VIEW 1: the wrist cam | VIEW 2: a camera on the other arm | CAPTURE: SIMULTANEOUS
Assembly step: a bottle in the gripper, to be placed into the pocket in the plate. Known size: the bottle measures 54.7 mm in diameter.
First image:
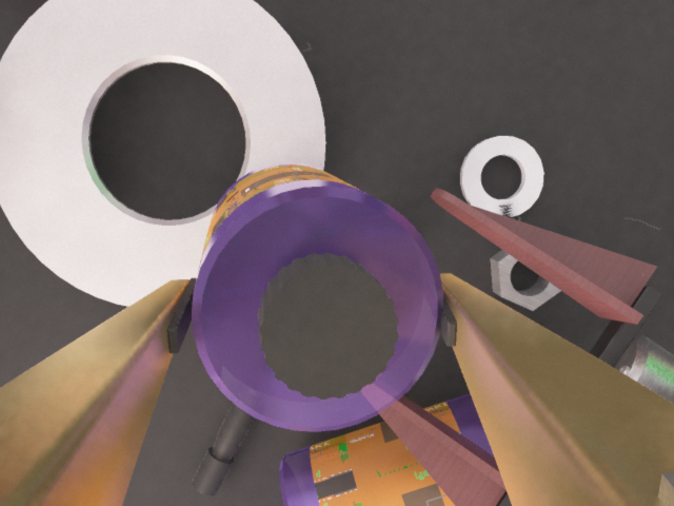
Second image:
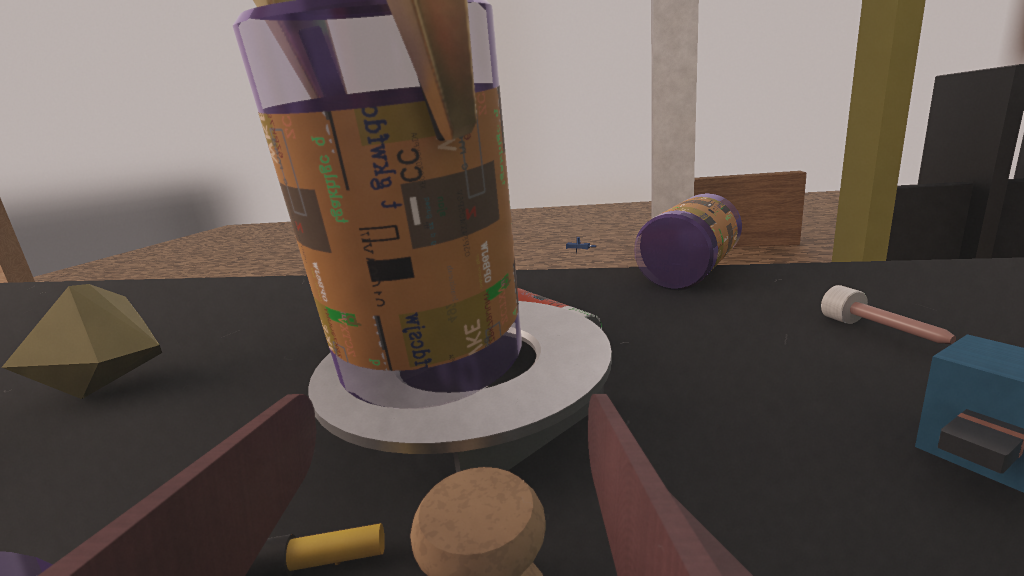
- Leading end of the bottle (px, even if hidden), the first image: (288, 242)
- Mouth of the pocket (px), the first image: (166, 141)
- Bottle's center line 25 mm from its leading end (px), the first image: (294, 256)
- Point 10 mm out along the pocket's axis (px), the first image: (160, 140)
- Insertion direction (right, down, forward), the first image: [-0.02, -0.12, 0.99]
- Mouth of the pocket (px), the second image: (467, 353)
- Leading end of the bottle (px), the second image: (432, 351)
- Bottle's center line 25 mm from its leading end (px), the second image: (417, 277)
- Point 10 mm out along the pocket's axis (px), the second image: (465, 333)
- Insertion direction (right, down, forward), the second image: [0.09, 0.95, 0.30]
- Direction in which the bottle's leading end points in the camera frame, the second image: [0.09, 0.89, 0.44]
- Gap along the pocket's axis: 30.4 mm
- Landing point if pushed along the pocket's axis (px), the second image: (445, 437)
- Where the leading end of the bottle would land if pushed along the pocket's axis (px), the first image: (291, 234)

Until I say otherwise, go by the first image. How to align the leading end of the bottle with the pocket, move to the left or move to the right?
Left

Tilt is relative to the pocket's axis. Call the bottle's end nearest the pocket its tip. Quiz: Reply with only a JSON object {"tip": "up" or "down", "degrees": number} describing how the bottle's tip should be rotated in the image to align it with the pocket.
{"tip": "down", "degrees": 5}

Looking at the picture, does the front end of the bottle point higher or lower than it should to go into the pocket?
higher

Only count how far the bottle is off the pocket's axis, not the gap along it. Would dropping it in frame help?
No

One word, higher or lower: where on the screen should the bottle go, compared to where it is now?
higher

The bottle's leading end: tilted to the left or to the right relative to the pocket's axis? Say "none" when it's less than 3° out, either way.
Left

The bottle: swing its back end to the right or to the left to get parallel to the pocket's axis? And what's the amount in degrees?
Left, 7°

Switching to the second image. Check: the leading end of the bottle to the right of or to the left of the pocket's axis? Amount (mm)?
Left, 12.5 mm

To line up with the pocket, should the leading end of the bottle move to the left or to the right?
Right
